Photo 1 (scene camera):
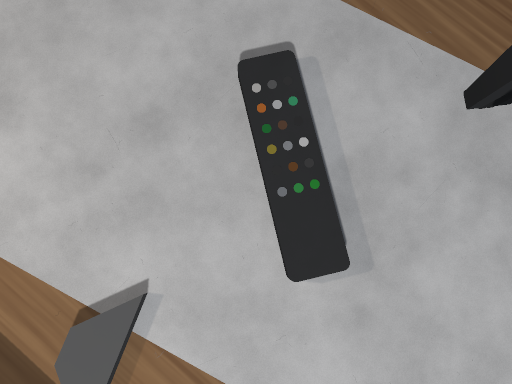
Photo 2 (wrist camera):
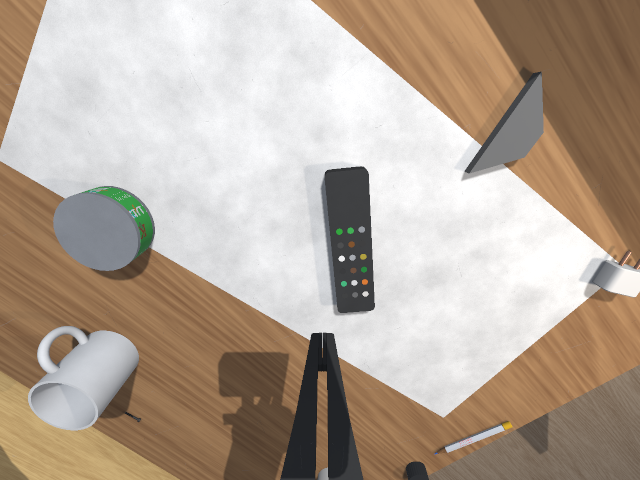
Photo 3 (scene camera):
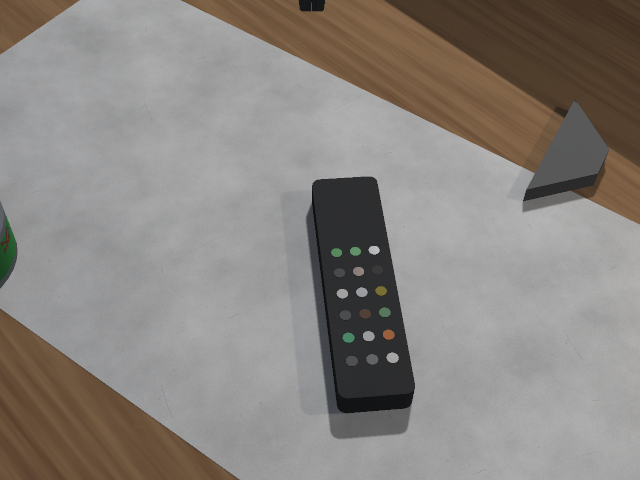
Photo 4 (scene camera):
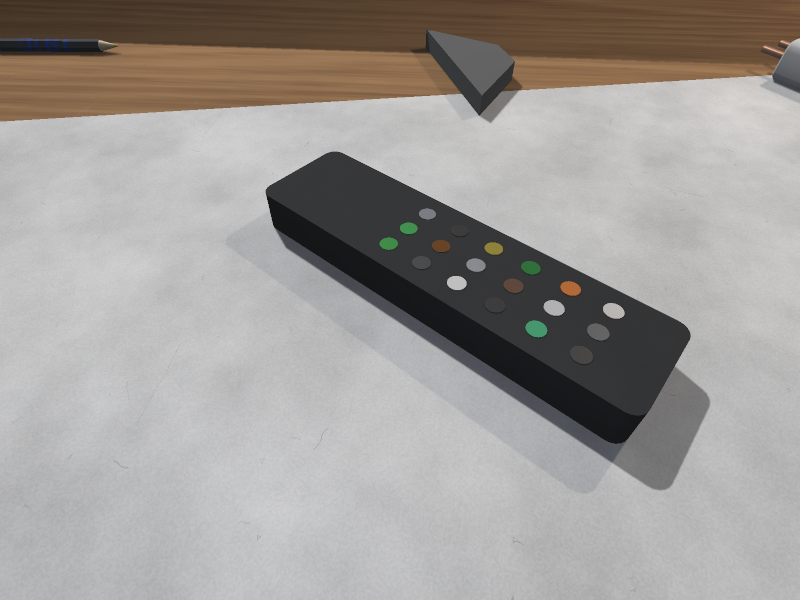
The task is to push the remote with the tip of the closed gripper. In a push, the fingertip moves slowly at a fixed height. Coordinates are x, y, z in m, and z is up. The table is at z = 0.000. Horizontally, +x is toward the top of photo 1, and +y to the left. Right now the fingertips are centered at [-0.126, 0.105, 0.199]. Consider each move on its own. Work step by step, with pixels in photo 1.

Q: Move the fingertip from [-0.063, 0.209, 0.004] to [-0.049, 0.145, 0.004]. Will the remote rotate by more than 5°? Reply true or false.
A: Center of mass: [290, 163]
Path: [198, 114] to [281, 97]
Looking along the push, its line passes 0.054 m left of the center of mass.
Pushing on the left turns it clockwise.
Answer: true

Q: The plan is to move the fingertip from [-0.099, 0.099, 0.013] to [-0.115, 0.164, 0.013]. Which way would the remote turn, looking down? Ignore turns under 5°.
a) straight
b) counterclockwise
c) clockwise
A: Center of mass: [290, 163]
Path: [345, 158] to [257, 178]
Looking along the push, its line passes 0.006 m left of the center of mass.
Pushing on the left turns it clockwise.
Answer: c

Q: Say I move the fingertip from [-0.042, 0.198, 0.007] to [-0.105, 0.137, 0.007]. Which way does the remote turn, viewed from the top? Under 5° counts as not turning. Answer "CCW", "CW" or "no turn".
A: Center of mass: [290, 163]
Path: [212, 87] to [293, 167]
The line of the push goes through the center of mass.
The fingertip meets that side 59° from head-on, so it slides along it, and the force ends up left of the center of mass.
That turns it clockwise.
Answer: CW

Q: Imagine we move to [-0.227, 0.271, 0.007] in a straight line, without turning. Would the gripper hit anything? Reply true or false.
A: Path of the gripper's tip: [483, 100] to [106, 337]
Height above the table: 0.199 m to 0.007 m
After 0.266 m, a finger hits the trapezoidal plastic block at [108, 338].
Answer: true

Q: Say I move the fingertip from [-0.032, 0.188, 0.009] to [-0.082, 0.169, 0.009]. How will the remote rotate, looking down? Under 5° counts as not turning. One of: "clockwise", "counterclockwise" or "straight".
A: Center of mass: [290, 163]
Path: [226, 74] to [250, 136]
Looking along the push, its line passes 0.021 m right of the center of mass.
The fingertip meets that side 83° from head-on, so it slides along it, and the force ends up near the center of mass.
Answer: straight
